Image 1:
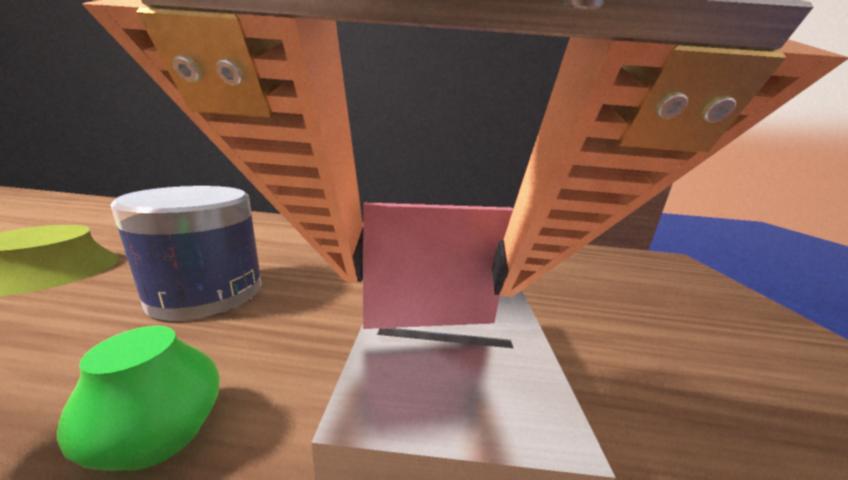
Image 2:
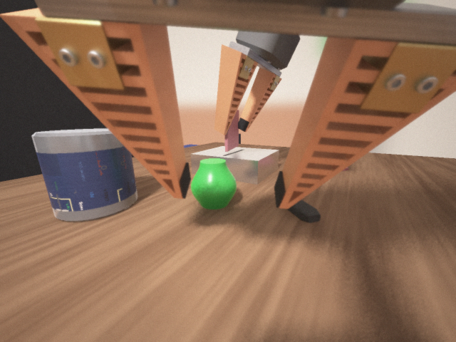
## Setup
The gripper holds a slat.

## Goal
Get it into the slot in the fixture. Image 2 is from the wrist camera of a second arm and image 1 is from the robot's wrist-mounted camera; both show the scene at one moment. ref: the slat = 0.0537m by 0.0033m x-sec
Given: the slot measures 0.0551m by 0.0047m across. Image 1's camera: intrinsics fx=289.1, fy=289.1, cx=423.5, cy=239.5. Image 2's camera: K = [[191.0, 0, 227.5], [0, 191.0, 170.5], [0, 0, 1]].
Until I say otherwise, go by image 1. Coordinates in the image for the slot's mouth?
(444, 337)

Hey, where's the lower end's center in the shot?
(430, 324)

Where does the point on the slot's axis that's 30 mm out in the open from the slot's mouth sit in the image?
(451, 272)

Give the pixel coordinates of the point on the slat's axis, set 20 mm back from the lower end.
(435, 280)

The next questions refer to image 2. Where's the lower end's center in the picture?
(232, 148)

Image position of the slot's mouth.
(234, 152)

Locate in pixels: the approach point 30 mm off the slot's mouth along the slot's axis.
(234, 129)

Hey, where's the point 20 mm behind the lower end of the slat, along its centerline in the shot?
(232, 132)

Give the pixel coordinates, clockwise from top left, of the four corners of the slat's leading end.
(225, 151), (236, 145), (238, 145), (227, 151)

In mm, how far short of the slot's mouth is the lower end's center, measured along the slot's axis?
6.1 mm

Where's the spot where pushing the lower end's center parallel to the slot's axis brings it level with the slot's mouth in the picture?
(232, 153)

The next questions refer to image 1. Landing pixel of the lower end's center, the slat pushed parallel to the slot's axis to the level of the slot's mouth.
(429, 336)

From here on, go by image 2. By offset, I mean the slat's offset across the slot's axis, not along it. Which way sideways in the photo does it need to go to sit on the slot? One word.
right

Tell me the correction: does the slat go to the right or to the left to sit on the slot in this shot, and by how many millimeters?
To the right, 2.7 millimeters

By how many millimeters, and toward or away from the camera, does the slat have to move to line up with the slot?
5.4 mm away from the camera.

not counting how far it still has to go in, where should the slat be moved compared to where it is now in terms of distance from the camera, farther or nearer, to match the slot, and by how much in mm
farther, 5.4 mm

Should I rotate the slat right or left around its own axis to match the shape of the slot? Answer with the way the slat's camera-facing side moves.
left

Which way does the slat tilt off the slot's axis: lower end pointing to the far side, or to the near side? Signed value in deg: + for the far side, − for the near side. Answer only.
0

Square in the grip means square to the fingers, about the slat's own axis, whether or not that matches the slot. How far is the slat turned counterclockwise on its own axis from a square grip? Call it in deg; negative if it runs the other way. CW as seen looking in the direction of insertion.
13
